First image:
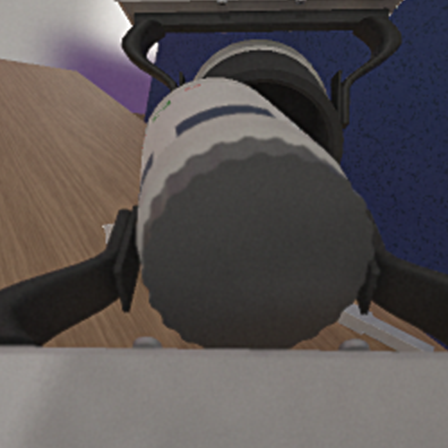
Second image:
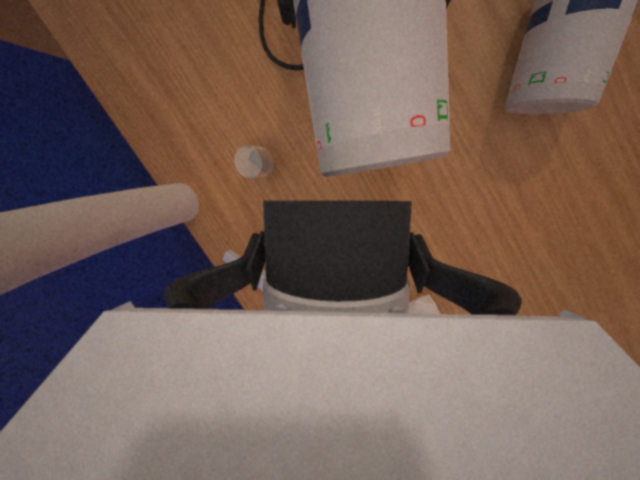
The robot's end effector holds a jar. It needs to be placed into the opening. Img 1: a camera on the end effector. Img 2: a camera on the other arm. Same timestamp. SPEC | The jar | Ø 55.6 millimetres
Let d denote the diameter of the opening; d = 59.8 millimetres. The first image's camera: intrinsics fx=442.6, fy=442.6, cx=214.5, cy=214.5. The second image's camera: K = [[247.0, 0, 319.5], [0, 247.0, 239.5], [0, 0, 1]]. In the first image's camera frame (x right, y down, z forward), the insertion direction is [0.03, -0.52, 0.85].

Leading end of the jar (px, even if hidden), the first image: (212, 148)
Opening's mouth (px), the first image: (260, 152)
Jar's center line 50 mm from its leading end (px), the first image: (232, 197)
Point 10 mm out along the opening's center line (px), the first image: (262, 161)
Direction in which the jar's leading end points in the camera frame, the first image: [-0.13, -0.43, 0.89]
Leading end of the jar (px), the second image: (381, 167)
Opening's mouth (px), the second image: (336, 200)
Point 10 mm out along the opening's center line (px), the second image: (336, 180)
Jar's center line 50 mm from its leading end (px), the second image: (369, 40)
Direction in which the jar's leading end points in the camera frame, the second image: [0.16, 0.96, 0.25]
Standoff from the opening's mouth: 15.0 mm
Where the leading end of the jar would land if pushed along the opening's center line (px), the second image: (380, 201)
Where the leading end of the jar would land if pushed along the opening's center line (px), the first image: (214, 134)
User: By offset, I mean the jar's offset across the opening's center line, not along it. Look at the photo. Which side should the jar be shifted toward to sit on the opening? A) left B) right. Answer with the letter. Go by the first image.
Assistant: B
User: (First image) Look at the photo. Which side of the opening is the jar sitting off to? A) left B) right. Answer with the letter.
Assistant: A
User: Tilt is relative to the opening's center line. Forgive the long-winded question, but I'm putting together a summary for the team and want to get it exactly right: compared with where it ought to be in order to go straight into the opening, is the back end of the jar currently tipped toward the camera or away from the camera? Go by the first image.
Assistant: Toward
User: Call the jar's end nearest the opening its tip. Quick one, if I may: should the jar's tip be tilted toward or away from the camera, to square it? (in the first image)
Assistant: Toward
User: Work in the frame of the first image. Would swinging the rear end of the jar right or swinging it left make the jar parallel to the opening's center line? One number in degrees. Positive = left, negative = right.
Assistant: 9
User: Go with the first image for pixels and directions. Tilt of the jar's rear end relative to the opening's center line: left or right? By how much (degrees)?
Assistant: Right, 9°
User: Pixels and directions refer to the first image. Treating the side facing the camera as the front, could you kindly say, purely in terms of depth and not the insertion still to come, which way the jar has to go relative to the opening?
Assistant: Toward the back
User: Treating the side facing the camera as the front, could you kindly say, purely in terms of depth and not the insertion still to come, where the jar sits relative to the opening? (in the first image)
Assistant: In front of it
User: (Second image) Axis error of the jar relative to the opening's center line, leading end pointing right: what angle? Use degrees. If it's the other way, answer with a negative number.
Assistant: 9
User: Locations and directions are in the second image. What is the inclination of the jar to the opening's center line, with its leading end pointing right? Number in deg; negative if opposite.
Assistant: 9
